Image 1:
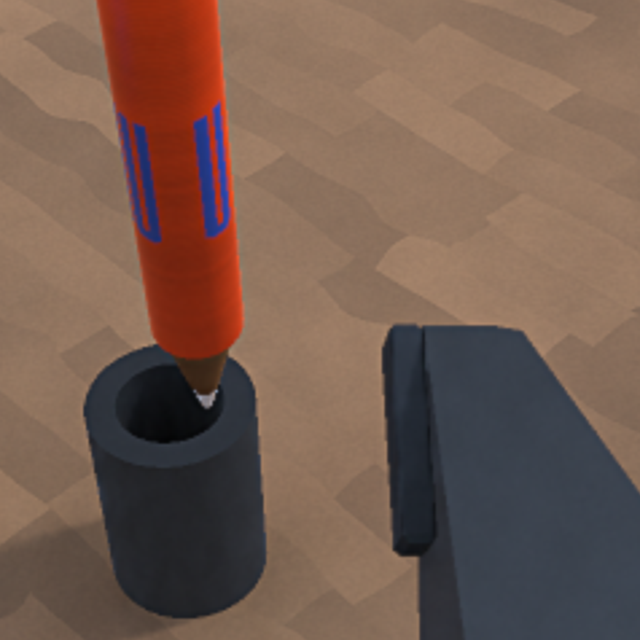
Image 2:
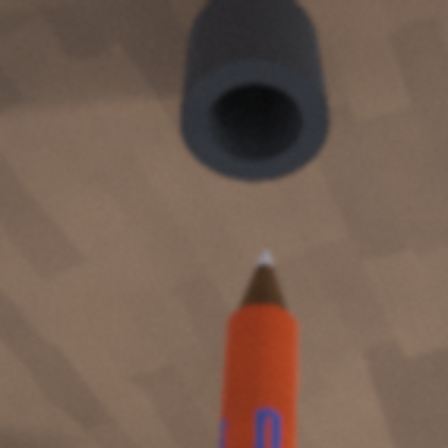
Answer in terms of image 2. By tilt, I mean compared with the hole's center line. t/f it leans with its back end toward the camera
false
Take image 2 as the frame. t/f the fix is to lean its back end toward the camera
true
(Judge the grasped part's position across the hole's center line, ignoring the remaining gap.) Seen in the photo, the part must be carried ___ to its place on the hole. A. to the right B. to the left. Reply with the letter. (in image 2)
B
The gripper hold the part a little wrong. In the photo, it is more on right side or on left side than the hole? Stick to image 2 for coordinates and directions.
Right side
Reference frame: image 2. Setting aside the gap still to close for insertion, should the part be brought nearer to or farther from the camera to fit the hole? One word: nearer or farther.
nearer
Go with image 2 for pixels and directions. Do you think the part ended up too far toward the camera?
No
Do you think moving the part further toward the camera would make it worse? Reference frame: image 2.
No
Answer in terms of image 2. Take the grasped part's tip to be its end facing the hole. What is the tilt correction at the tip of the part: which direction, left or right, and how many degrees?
Left, 3°
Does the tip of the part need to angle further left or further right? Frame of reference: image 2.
Further left
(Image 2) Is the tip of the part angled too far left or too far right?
Too far right
